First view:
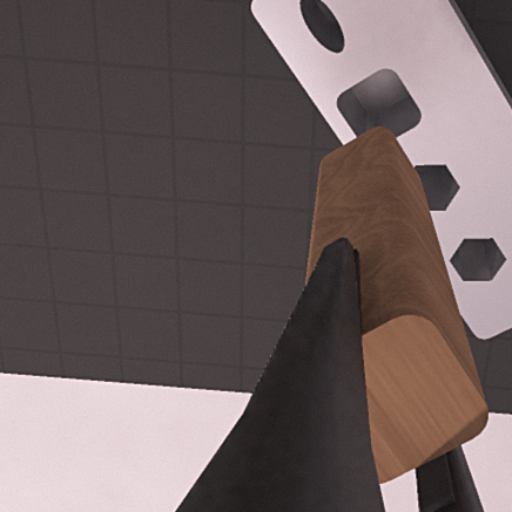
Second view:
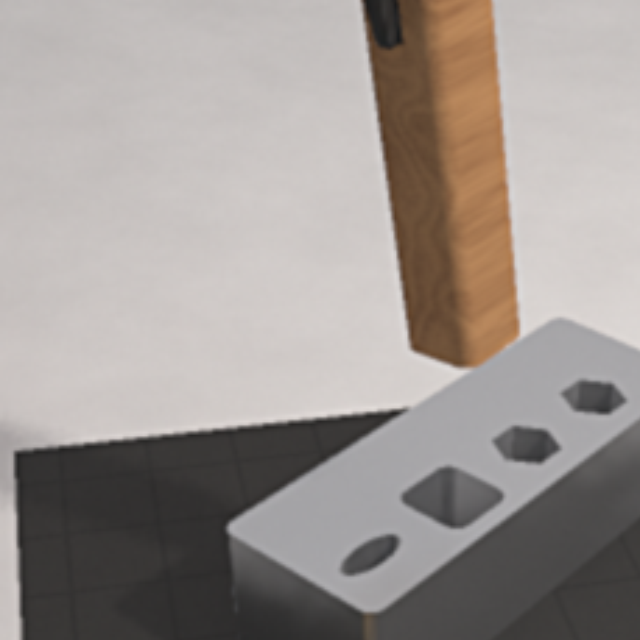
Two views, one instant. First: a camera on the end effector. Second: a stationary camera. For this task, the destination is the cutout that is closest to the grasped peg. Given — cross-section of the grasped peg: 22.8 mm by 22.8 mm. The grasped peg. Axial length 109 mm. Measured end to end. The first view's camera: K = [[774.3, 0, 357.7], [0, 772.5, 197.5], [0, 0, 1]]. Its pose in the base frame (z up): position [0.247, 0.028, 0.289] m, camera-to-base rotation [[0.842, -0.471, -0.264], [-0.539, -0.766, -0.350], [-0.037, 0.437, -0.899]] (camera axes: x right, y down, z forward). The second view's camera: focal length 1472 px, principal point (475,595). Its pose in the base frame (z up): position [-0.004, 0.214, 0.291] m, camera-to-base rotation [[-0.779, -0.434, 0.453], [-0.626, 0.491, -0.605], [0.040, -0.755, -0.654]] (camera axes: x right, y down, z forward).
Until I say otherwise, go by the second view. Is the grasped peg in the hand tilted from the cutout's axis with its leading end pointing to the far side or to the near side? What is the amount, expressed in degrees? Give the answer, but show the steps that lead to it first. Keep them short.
If it were straight, the grasped peg would be seen about 59° from end-on
It's seen about 60° from end-on
Its tail end leans 60 - 59 = 1° to the far side, so its leading end points to the near side
Answer: 1 deg to the near side
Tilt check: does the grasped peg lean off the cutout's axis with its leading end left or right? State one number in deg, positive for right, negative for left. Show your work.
Leading end at (464,339)
50 mm back along its center line: (444,154)
If it were straight, that would be at (472,153)
The difference has a component of 28.5 px left
At about 4.3 px/mm, that's 28.5 / 4.3 = 6.6 mm
Its tail end leans asin(6.6 / 50) = 8° that way, so its leading end points right
Answer: 8
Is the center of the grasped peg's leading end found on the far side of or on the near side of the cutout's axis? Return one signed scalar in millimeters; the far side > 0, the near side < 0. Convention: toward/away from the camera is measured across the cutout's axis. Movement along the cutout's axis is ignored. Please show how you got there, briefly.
The second view: leading end at (464,339), cutout at (452,496)
The first view: leading end at (370,175), cutout at (379,109)
Let g be the gap along the axis, d the offset away from the second view's camera, and s the offset to the right in the second view
s ≈ 1.6 mm
In the second view it looks 40.2 mm out along the axis: 0.8 g + 0.6 d = 40.2
In the first view it looks -1.6 mm across the axis (right is positive): 0.95 d - 0.31 s = -1.6
Solving: g = 51.1 mm, d = -1.2 mm
Answer: -1.2
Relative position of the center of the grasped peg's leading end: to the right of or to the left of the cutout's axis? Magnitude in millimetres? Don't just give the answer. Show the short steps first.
Leading end at (464,339), cutout at (452,496)
Gap along the axis ≈ 51.2 mm
Pushed straight in, it lands at (458,499)
Its miss has a component of 5.8 px right
Scale that way ≈ 3.6 px/mm
Offset = 5.8 / 3.6 = 1.6 mm
Answer: 1.6 mm right
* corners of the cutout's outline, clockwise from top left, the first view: (330,99), (390,63), (426,120), (368,154)
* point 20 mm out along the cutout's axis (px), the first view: (378,131)
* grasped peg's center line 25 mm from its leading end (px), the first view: (373,206)
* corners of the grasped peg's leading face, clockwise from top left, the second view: (402,347), (460,308), (527,331), (470,372)
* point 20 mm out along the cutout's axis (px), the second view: (454,437)
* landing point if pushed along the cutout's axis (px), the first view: (374,113)
